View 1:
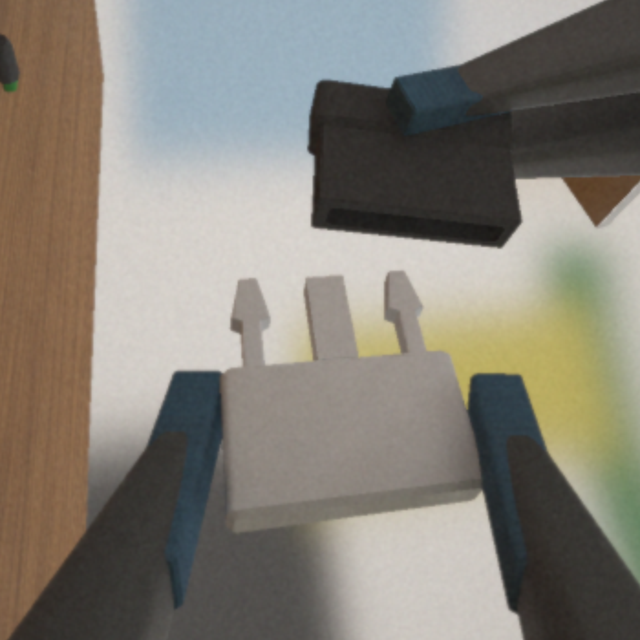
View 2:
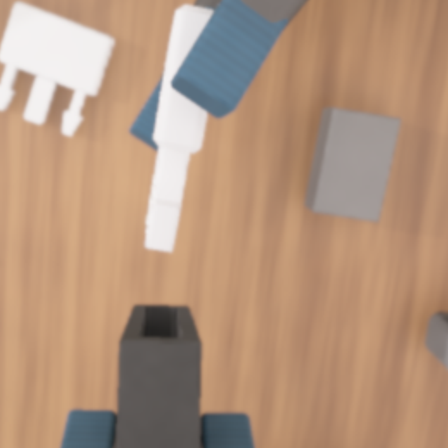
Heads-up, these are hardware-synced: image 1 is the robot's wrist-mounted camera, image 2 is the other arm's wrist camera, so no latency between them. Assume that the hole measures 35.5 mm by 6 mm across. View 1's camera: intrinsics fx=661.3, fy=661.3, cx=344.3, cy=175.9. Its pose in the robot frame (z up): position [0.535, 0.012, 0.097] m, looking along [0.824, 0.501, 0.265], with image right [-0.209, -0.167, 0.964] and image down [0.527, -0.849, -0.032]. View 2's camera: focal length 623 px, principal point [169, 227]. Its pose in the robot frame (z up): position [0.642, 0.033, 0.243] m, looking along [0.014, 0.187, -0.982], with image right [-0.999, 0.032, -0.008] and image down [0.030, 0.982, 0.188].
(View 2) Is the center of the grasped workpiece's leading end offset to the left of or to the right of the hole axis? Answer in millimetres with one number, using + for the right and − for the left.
-0.9
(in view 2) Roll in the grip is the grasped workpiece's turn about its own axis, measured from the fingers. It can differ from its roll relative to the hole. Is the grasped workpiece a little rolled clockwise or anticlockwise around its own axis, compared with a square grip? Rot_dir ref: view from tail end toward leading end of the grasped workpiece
clockwise
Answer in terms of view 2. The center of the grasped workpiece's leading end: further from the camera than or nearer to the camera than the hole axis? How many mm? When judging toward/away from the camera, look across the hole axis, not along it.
further, 18.1 mm
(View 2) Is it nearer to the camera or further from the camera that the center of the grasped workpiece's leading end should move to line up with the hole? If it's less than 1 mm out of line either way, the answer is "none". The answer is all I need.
nearer
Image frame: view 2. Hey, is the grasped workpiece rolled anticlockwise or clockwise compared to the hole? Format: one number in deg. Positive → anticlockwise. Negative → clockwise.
1.9
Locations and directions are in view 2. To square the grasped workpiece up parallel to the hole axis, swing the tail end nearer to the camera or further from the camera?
further
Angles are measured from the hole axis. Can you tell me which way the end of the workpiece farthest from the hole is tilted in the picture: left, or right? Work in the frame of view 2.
Right
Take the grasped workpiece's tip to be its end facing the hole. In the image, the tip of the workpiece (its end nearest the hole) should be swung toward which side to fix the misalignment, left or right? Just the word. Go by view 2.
right
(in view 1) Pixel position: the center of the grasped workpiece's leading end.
[322, 281]
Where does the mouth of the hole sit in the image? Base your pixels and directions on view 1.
[415, 225]
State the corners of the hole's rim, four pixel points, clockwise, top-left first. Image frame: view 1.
[329, 207], [506, 227], [495, 242], [324, 223]
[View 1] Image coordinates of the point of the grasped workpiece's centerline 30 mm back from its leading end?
[350, 445]
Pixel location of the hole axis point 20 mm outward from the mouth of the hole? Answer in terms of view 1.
[421, 320]
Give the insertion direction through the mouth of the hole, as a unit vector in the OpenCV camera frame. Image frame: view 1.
[0.01, -0.81, 0.59]
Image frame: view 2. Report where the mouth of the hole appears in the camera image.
[161, 319]
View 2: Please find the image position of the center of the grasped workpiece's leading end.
[157, 234]
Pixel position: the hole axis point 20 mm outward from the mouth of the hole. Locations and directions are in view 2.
[164, 197]
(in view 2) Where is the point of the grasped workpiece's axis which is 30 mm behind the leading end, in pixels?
[185, 78]
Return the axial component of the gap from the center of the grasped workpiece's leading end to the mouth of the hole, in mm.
13.7 mm
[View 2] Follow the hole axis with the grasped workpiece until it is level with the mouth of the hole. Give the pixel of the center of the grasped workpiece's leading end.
[156, 305]
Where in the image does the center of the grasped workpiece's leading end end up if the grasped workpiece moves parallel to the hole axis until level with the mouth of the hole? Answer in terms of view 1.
[324, 218]
